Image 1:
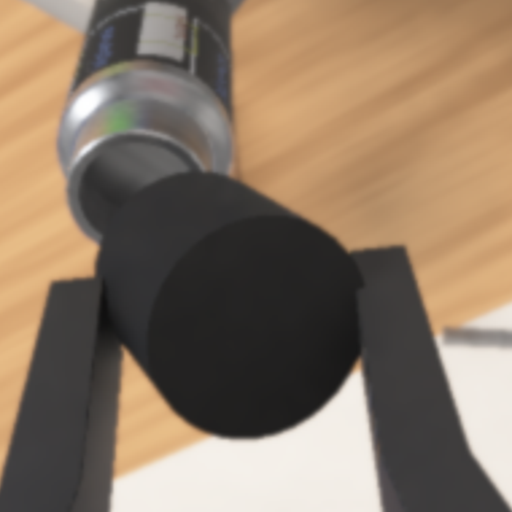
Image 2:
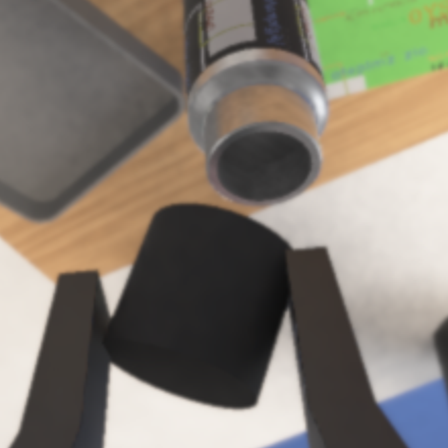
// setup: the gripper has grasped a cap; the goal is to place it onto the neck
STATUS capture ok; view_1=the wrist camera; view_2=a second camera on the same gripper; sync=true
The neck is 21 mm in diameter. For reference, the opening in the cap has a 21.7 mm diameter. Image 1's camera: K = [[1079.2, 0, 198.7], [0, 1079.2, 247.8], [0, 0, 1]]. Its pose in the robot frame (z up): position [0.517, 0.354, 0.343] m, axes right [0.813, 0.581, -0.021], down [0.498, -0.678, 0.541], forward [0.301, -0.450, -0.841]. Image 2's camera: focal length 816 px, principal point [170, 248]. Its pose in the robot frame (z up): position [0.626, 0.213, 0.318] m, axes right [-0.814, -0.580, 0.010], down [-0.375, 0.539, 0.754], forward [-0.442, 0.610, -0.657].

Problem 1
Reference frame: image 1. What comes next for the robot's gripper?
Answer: Swing the cap's rear end 18° left and 19° away from the camera, pivoting on its leading end. Shift the cap 8 mm left and 1 mm away from the camera. Then guide it straight on.
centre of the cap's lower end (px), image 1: [191, 269]
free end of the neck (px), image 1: [138, 197]
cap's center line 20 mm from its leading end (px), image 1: [248, 319]
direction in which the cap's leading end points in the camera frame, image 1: [-0.32, -0.26, 0.91]
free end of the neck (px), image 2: [264, 167]
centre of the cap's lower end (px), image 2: [224, 244]
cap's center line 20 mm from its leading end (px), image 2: [185, 354]
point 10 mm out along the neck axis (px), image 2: [269, 207]
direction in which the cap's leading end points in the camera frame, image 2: [0.33, -0.86, 0.39]
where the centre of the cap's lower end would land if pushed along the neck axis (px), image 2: [219, 168]
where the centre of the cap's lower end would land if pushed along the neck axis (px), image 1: [194, 197]
